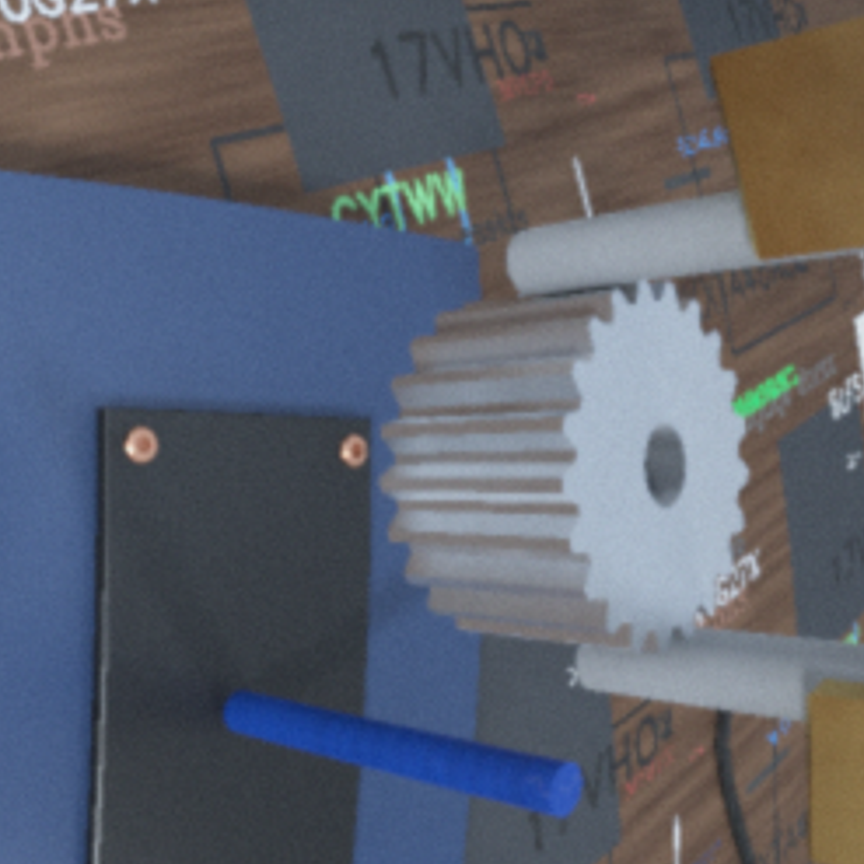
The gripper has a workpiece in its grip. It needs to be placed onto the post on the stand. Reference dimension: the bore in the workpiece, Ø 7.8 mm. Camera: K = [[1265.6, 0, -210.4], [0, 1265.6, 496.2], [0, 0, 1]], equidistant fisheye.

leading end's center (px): (490, 466)
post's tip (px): (566, 789)
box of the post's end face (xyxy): [549, 762, 581, 817]
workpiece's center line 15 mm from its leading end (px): (603, 466)
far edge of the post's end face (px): (581, 789)
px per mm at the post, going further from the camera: 4.6
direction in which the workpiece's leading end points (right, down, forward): [-0.32, -0.01, 0.95]
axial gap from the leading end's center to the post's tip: 3 mm
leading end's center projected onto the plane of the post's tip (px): (469, 466)
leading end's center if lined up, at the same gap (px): (585, 794)
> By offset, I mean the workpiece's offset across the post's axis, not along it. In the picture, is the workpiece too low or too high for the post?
It's too high in the picture.
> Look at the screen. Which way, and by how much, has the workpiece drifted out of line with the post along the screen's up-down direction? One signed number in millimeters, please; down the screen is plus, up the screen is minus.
-34 mm
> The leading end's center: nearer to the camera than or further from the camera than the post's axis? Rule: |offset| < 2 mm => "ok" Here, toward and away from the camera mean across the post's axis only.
nearer
